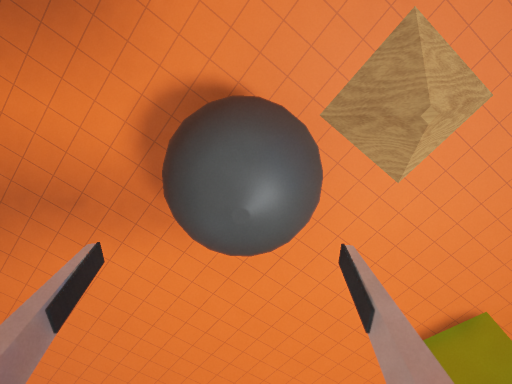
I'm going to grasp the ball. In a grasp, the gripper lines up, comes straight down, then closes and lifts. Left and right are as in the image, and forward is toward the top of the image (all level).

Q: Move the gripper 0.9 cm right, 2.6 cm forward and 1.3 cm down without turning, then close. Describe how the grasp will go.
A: It's held firmly, and lifts cleanly.

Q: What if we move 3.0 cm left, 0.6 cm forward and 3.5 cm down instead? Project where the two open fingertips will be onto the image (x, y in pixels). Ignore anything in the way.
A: (68, 195) and (257, 197)

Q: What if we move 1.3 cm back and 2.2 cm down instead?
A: (130, 245) and (323, 246)

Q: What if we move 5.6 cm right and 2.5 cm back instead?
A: (255, 302) and (468, 302)

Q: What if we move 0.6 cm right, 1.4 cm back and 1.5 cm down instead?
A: (137, 257) and (339, 258)

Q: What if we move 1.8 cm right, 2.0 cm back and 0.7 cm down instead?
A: (165, 280) and (372, 281)

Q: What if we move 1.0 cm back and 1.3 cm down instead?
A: (120, 252) and (329, 253)
